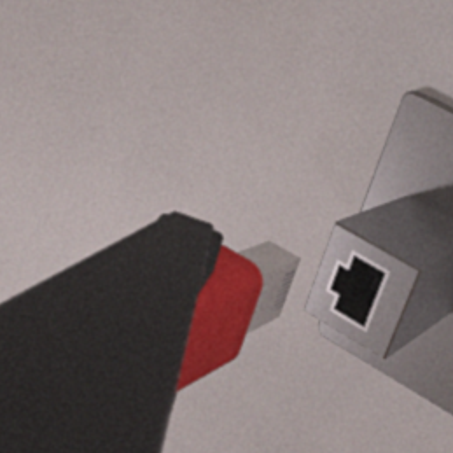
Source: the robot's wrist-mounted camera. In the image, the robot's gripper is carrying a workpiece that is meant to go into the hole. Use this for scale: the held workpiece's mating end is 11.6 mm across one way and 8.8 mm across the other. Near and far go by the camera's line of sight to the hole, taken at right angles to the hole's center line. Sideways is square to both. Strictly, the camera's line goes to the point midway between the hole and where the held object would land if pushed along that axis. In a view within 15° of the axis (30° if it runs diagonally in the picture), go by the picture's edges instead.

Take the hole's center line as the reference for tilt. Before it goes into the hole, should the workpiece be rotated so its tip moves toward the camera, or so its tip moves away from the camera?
It should be rotated so its tip moves toward the camera.
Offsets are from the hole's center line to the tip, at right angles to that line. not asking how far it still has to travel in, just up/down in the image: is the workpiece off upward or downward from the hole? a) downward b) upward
b
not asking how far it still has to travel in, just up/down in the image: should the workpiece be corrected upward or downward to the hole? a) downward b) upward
a
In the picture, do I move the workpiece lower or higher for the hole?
Move it lower in the picture.
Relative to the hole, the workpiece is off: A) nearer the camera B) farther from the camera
B
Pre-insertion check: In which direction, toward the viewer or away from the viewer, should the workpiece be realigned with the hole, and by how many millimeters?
Toward the viewer, 0.9 mm
